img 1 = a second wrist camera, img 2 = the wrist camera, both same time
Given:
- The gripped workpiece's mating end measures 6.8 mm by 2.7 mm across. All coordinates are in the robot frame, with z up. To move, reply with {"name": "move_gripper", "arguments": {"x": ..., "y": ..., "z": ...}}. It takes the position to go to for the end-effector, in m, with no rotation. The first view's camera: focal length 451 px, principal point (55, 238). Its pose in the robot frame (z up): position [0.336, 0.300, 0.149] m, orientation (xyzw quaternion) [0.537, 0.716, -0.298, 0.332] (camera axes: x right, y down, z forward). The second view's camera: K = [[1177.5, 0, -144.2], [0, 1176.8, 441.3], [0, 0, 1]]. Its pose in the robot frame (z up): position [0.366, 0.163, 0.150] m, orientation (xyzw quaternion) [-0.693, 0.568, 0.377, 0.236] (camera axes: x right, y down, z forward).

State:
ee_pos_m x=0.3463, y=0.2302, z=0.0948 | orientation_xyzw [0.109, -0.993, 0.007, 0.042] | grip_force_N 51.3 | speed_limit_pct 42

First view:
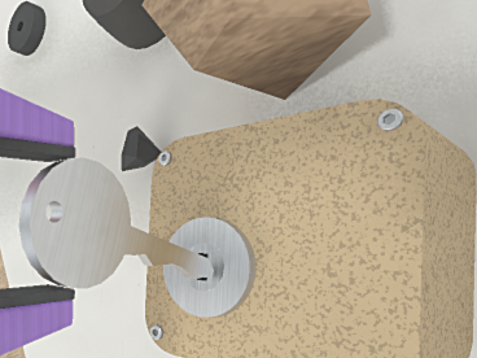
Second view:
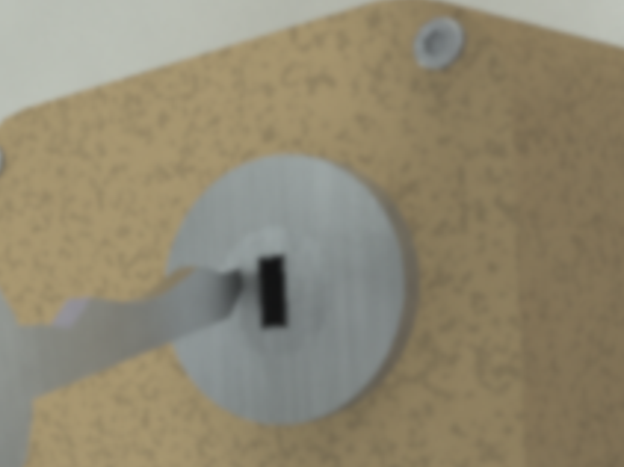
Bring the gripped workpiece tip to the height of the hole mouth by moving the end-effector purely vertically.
{"name": "move_gripper", "arguments": {"x": 0.3463, "y": 0.2302, "z": 0.0927}}

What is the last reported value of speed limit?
42%
